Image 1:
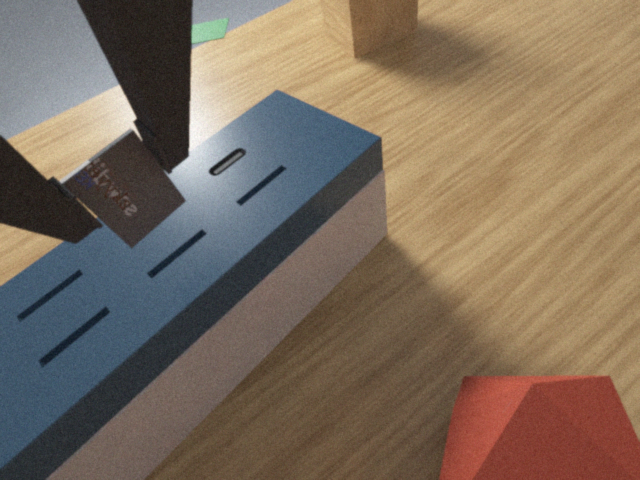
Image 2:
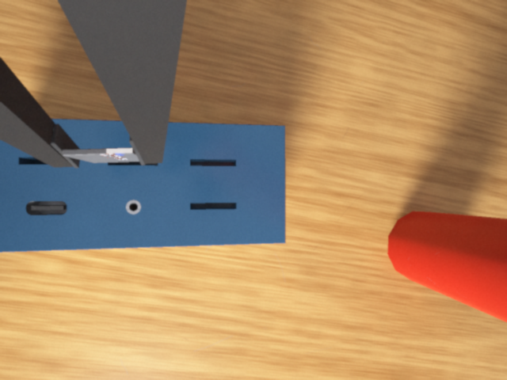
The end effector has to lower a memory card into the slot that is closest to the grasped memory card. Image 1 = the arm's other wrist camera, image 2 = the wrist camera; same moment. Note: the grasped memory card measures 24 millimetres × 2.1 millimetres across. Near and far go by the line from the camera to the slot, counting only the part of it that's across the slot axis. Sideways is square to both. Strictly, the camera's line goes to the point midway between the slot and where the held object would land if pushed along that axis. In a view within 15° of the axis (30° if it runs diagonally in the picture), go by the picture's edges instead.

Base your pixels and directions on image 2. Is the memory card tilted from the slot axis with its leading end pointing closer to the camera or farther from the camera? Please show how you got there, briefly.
If it were straight, the memory card would be seen about 17° from end-on
It's seen about 15° from end-on
Its tail end leans 17 - 15 = 2° closer to the camera, so its leading end points farther from the camera
So: Farther
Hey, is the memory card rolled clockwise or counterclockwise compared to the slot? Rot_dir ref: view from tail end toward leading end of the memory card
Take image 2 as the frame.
Counterclockwise
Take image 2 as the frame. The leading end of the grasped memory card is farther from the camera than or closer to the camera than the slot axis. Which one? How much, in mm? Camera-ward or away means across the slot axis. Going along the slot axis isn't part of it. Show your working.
Image 2: leading end at (121, 159), slot at (133, 161)
Image 1: leading end at (158, 223), slot at (177, 253)
Let g be the gap along the axis, d the offset away from image 2's camera, and s the offset downward in image 2
s ≈ 1.0 mm
In image 2 it looks 5.4 mm out along the axis: 0.26 g + 0.97 d - 0.01 s = 5.4
In image 1 it looks 12.0 mm out along the axis: 0.7 g - 0.2 d + 0.68 s = 12.0
Solving: g = 16.5 mm, d = 1.2 mm
So: Farther, 1.2 mm
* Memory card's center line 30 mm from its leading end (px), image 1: (101, 159)
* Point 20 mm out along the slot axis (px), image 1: (150, 219)
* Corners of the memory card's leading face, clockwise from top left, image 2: (93, 158), (147, 156), (147, 161), (94, 163)
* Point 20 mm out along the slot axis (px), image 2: (122, 157)
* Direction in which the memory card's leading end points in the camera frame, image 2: [-0.18, -0.01, 0.98]
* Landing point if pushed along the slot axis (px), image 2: (130, 162)
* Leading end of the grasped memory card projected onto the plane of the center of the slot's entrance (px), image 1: (180, 249)
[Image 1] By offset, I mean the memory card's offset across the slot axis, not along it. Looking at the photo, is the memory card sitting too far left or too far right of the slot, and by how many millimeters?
Too far right, 1.4 mm
